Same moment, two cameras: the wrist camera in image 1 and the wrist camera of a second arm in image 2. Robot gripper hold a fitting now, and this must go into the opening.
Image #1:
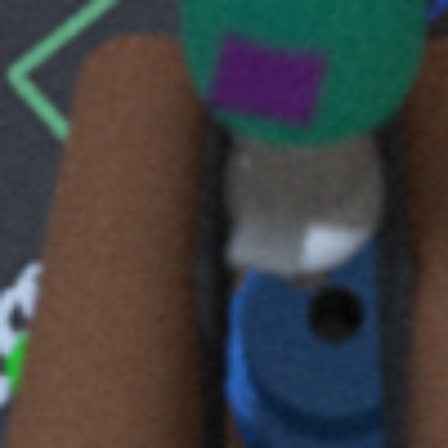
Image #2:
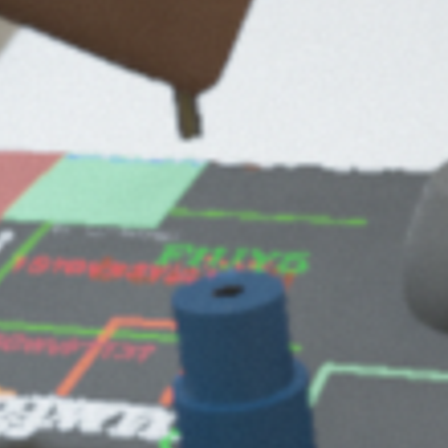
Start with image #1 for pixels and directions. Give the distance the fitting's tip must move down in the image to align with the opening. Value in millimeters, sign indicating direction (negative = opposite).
-1
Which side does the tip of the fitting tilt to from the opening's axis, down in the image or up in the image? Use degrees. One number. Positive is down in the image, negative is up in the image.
-1
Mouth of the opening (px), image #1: [335, 314]
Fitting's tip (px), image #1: [305, 263]
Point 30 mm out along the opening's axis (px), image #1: [342, 218]
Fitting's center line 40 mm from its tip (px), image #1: [303, 75]
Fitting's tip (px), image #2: [191, 138]
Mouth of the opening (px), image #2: [228, 291]
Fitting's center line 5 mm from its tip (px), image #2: [186, 103]
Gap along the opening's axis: 23 mm
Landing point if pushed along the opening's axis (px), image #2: [211, 289]
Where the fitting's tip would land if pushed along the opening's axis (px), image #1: [305, 330]
